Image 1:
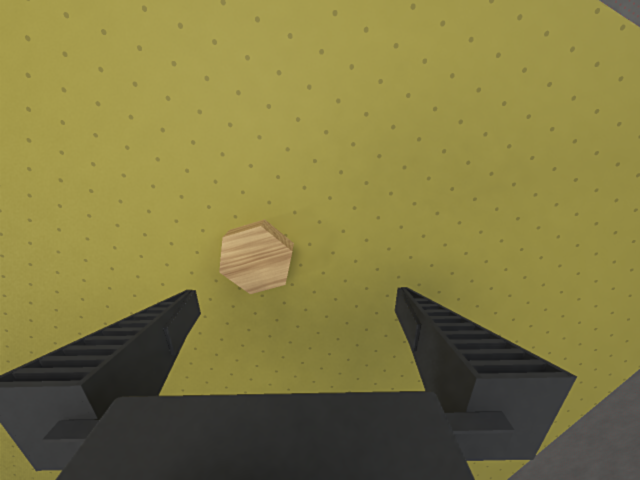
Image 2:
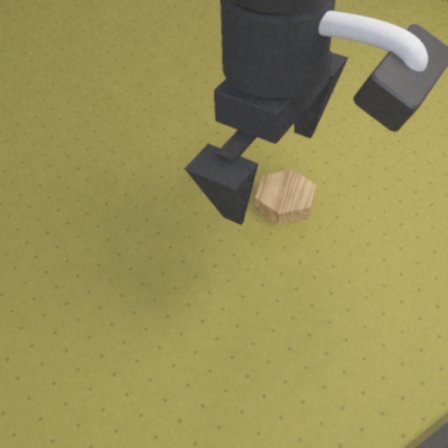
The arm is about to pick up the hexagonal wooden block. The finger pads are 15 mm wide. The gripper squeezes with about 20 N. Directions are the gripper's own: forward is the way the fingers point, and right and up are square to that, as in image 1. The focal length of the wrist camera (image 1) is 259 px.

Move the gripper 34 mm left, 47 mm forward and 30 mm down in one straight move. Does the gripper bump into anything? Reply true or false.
false
